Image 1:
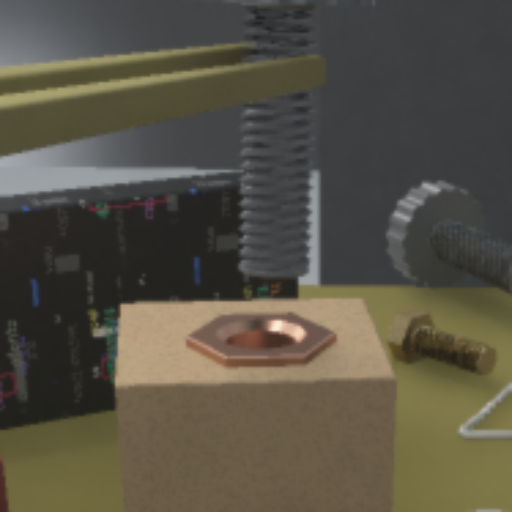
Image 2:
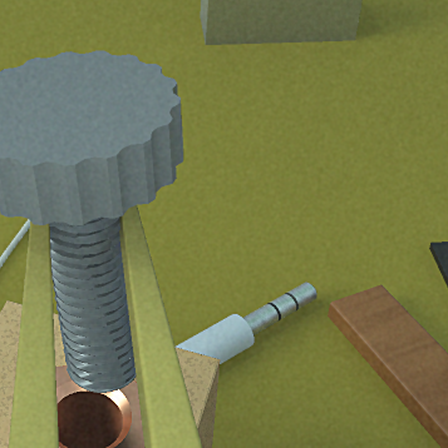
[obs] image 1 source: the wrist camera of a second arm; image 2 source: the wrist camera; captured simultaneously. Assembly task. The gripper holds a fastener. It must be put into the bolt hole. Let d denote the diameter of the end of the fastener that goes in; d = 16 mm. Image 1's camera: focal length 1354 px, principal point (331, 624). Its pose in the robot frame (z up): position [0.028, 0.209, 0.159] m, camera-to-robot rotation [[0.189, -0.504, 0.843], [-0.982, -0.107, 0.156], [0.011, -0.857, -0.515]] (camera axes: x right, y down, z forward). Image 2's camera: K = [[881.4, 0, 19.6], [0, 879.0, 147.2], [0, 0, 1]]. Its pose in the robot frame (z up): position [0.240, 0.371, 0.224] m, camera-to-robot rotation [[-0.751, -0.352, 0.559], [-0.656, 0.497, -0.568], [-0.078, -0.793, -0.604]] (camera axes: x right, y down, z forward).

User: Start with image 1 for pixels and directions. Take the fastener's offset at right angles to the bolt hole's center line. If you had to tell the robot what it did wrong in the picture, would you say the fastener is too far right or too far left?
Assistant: I'd say it's too far right.
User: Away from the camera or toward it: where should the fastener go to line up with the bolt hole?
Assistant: Away from it
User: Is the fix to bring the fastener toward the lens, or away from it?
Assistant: Away from the lens, 3.2 mm.
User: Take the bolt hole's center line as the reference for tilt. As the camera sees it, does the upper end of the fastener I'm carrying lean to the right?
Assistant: Yes
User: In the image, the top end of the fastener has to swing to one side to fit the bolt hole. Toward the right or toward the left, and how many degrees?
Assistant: Toward the left, 1.8°
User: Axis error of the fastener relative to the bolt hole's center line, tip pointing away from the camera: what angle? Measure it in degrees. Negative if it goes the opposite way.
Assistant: -5.5
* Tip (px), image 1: (274, 271)
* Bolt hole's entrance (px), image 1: (261, 333)
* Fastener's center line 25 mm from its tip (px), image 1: (277, 151)
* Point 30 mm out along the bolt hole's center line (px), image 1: (259, 198)
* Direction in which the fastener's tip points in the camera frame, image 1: [-0.04, 0.90, 0.43]
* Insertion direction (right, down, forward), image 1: [-0.01, 0.86, 0.51]
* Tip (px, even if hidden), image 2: (104, 366)
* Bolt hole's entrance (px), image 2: (86, 415)
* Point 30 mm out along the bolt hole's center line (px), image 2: (81, 325)
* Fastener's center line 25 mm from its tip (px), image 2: (92, 278)
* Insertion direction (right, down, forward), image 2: [0.08, 0.79, 0.60]
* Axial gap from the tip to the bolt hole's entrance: 15.1 mm
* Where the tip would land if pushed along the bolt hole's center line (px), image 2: (105, 409)
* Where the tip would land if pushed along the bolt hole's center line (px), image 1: (275, 338)
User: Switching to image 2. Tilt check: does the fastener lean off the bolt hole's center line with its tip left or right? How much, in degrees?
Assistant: 4.1 deg right
